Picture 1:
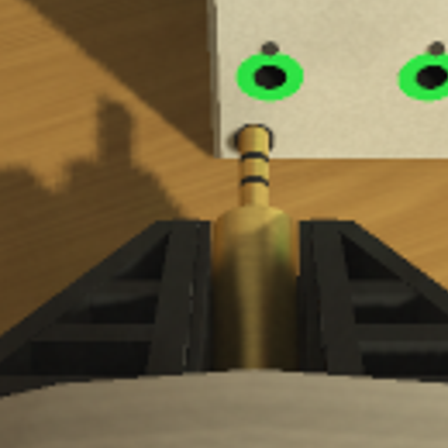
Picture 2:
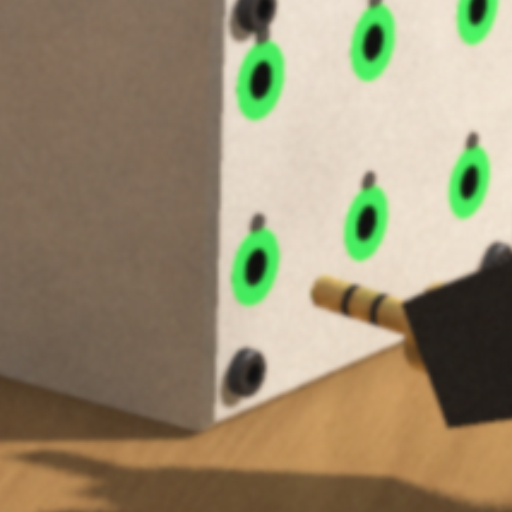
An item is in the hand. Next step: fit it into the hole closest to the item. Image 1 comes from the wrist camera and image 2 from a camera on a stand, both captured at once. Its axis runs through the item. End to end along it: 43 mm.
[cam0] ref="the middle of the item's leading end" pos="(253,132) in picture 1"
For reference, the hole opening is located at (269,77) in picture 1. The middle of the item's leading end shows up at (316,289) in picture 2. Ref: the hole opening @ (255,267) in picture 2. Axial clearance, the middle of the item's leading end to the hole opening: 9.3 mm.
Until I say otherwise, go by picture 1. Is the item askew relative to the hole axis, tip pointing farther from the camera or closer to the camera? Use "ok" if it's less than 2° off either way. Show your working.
If it were straight, the item would be seen about 48° from end-on
It's seen about 51° from end-on
Its tail end leans 51 - 48 = 3° farther from the camera, so its tip points closer to the camera
Final answer: Closer
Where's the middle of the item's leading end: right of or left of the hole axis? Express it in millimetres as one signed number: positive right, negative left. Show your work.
Tip at (253,132), hole at (269,77)
Gap along the axis ≈ 9.3 mm
Pushed straight in, it lands at (253,76)
Its miss has a component of 16.4 px left
Scale that way ≈ 8.03 px/mm
Offset = 16.4 / 8.03 = 2.0 mm
Final answer: -2.0
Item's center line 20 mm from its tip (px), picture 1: (254,273)
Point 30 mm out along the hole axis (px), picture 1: (271,273)
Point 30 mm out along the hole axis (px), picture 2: (495,329)
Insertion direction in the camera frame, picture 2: [-0.84, -0.23, 0.48]
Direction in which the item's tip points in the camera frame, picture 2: [-0.84, -0.28, 0.46]
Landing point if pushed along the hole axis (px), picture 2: (243,270)
